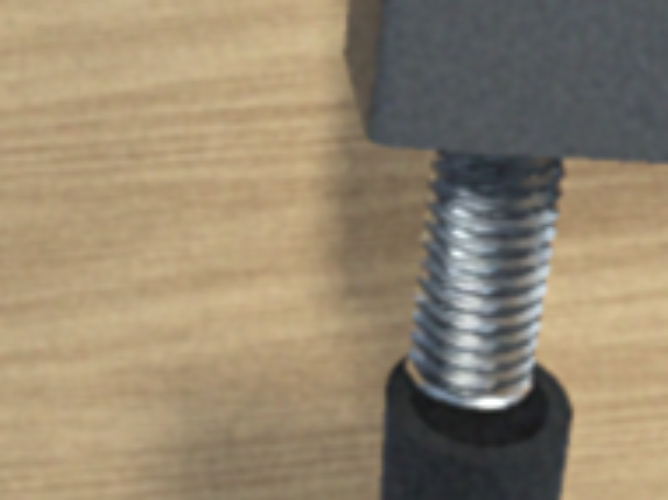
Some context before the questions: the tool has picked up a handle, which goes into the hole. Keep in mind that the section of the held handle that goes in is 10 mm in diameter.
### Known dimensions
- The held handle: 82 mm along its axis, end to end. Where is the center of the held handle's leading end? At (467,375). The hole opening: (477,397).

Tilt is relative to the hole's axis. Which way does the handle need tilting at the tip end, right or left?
Right

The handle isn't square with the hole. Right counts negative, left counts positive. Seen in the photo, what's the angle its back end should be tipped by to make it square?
2°

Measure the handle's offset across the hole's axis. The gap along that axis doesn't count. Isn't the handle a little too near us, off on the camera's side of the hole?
No

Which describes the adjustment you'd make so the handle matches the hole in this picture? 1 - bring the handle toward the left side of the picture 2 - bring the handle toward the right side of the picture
2

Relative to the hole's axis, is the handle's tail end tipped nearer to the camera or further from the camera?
Further

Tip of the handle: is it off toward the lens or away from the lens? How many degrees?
Toward the lens, 6°
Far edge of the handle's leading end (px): (470,343)
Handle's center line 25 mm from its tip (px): (509,77)
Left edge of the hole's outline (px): (407,386)

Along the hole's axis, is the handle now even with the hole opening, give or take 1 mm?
Yes
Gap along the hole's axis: 1 mm
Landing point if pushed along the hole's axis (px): (466,381)
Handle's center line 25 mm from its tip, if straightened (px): (493,86)
